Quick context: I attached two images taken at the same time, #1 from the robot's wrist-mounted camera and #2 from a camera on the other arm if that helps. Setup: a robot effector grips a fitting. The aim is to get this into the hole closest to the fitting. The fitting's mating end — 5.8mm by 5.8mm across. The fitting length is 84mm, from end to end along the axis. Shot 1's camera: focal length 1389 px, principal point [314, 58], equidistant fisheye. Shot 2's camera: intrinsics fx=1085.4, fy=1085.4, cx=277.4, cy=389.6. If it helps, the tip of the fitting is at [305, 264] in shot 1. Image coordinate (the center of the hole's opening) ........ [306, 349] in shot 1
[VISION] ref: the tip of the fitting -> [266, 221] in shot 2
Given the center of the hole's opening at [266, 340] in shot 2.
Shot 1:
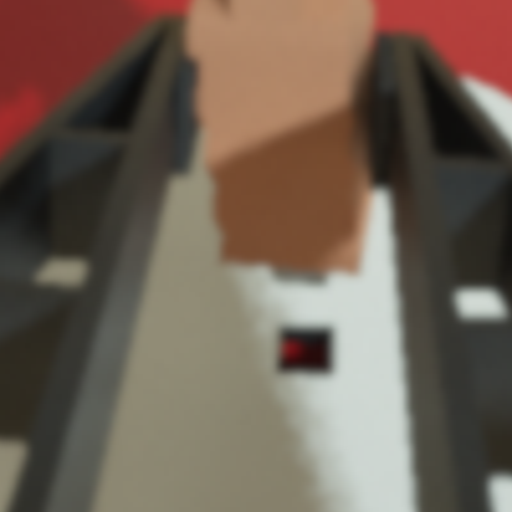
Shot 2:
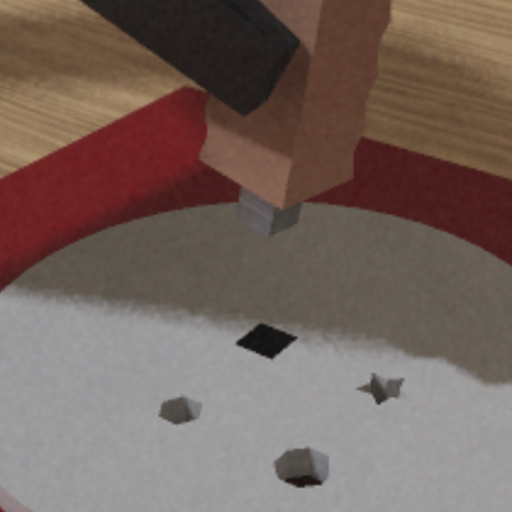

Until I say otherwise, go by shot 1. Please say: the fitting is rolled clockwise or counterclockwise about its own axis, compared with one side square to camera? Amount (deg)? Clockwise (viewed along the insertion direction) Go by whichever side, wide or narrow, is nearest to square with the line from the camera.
Unclear from this view: probably between 18° clockwise and 10° counterclockwise. A closer look or another angle would help.
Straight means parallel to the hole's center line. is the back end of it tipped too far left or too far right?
left
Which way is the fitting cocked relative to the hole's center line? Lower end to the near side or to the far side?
near side
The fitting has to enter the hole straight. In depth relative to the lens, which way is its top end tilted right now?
Away from the lens
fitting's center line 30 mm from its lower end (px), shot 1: [286, 51]
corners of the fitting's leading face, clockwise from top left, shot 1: [283, 241], [336, 246], [328, 288], [273, 283]
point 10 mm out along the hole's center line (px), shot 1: [305, 308]
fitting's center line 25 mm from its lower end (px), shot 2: [300, 40]
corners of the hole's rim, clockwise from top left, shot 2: [233, 343], [260, 322], [298, 337], [271, 359]
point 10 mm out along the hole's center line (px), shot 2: [266, 281]
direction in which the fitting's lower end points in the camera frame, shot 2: [-0.16, 0.75, 0.64]
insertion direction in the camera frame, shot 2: [0.00, 0.79, 0.61]
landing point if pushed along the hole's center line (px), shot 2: [267, 341]
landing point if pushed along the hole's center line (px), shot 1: [306, 348]
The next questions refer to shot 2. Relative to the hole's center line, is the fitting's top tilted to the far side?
no
